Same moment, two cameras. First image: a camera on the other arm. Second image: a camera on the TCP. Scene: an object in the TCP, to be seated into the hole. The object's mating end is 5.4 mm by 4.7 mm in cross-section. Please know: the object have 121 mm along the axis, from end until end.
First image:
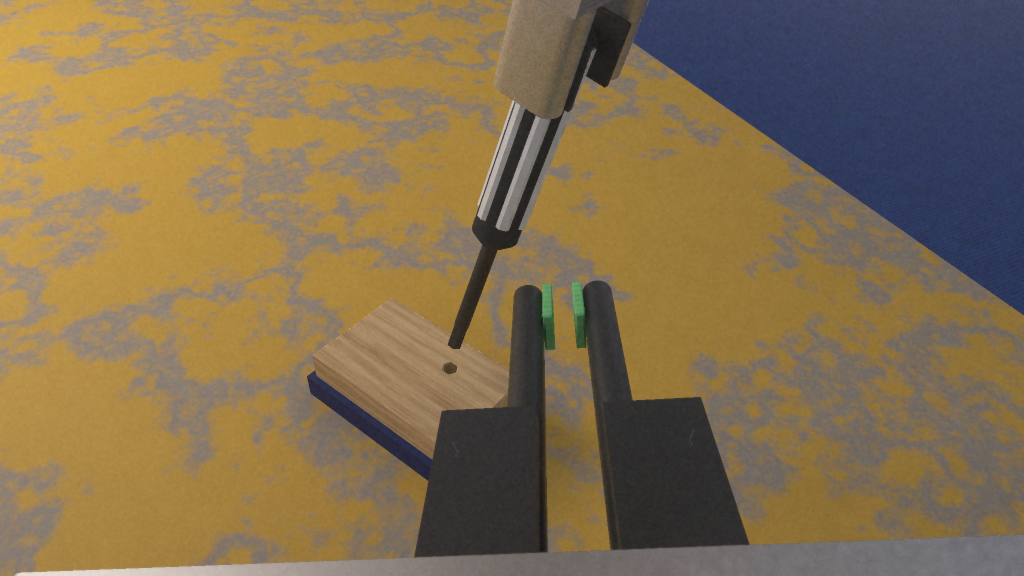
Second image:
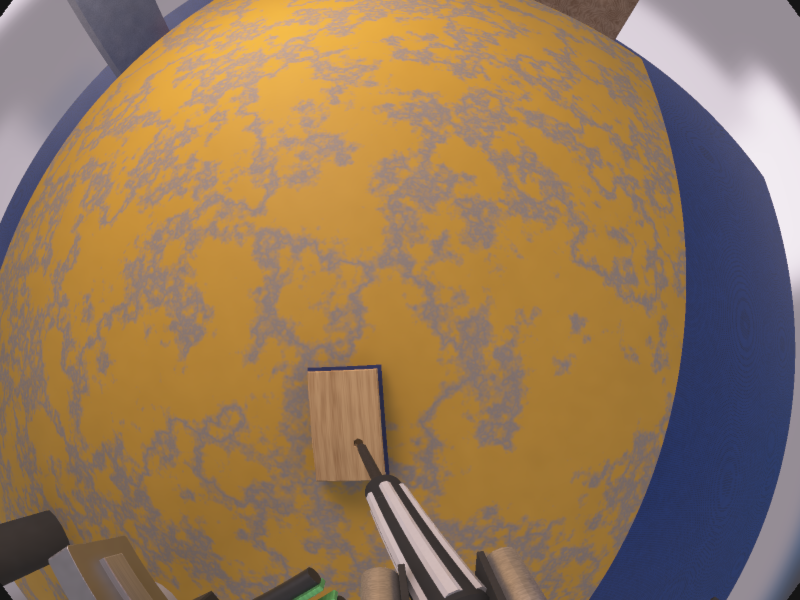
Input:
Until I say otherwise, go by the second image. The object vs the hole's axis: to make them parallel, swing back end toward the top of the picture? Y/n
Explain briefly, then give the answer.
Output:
Tip at (361, 447)
50 mm back along its center line: (383, 490)
If it were straight, that would be at (353, 476)
The difference has a component of 15.2 px toward the bottom of the picture
At about 2.21 px/mm, that's 15.2 / 2.21 = 6.9 mm
Its back end leans asin(6.9 / 50) = 8° that way, so its tip points toward the top of the picture
Answer: Yes
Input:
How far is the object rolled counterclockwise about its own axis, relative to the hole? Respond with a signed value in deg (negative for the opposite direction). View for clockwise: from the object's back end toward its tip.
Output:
+1
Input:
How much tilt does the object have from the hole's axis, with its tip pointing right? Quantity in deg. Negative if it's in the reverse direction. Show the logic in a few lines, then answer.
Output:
Tip at (361, 447)
50 mm back along its center line: (383, 490)
If it were straight, that would be at (353, 476)
The difference has a component of 30.0 px right
At about 2.51 px/mm, that's 30.0 / 2.51 = 12.0 mm
Its back end leans asin(12.0 / 50) = 14° that way, so its tip points left
Answer: -14
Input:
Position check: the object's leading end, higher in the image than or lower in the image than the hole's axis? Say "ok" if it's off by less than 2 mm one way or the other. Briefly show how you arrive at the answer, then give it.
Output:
Tip at (361, 447), hole at (358, 443)
Gap along the axis ≈ 10.4 mm
Pushed straight in, it lands at (362, 443)
Its miss has a component of 0.4 px toward the top of the picture
Scale that way ≈ 1.61 px/mm
Offset = 0.4 / 1.61 = 0.2 mm
Answer: ok
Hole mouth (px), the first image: (450, 367)
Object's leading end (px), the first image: (454, 345)
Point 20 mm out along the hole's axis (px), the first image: (449, 330)
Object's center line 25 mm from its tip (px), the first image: (473, 293)
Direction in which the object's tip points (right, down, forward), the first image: [-0.31, 0.77, 0.56]
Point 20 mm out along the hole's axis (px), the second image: (355, 451)
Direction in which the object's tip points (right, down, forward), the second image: [-0.29, 0.09, 0.95]
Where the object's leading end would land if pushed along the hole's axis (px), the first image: (454, 364)
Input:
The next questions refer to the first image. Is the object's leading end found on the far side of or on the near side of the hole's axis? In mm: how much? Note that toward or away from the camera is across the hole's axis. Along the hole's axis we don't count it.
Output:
1.9 mm to the far side
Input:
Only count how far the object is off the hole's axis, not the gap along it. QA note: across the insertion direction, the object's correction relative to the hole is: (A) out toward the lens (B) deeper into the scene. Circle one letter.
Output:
A
